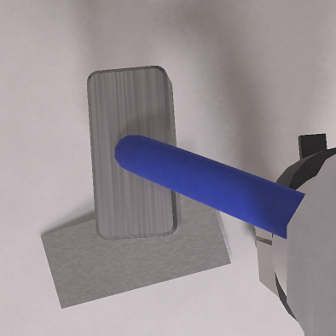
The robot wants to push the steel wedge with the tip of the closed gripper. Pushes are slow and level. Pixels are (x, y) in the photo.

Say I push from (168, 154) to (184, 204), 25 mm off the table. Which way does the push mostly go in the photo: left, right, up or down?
down

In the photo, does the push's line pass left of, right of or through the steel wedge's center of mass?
Right of it

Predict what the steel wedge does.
It slides, and turns clockwise by about 15° (seen from above).
